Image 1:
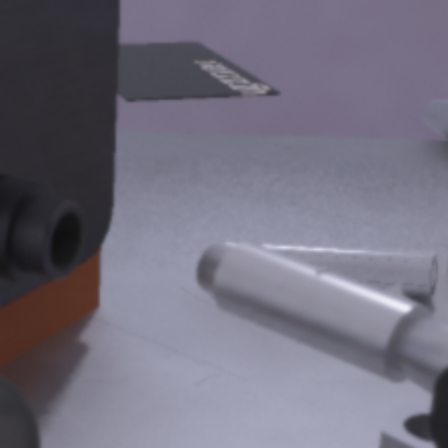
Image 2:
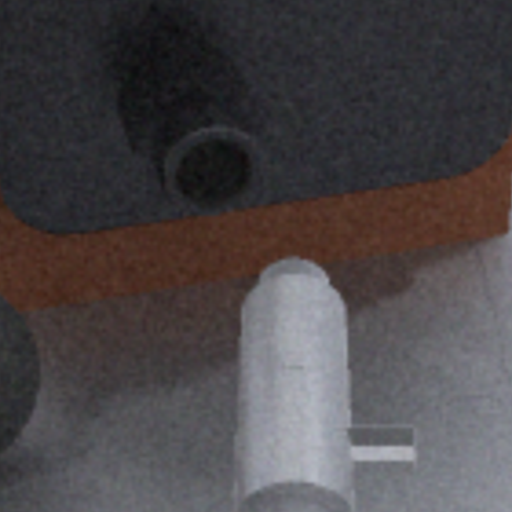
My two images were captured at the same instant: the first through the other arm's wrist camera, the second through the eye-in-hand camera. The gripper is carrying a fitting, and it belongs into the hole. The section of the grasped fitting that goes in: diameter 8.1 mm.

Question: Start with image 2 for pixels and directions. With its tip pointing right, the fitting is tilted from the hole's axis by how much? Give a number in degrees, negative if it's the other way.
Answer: 15

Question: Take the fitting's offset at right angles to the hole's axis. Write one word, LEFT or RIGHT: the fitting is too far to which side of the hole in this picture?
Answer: RIGHT

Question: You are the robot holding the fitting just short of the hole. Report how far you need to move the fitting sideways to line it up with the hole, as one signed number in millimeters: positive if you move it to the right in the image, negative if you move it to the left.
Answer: -3.2 mm
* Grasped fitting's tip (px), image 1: (213, 266)
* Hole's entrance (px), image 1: (66, 241)
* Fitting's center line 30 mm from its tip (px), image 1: (372, 329)
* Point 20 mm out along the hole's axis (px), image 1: (175, 266)
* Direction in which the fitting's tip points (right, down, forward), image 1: [-0.67, -0.30, 0.68]
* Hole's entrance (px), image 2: (213, 173)
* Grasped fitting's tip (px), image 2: (293, 285)
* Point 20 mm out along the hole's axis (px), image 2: (253, 266)
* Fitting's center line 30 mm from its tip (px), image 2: (294, 477)
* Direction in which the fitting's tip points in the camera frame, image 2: [0.01, -0.60, 0.80]
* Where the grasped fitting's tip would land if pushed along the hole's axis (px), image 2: (240, 169)
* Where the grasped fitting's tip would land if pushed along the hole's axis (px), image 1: (77, 235)

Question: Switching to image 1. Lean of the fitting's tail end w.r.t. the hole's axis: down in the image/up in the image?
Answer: Down

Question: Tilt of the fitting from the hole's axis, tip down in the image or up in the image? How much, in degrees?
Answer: Up, 7°
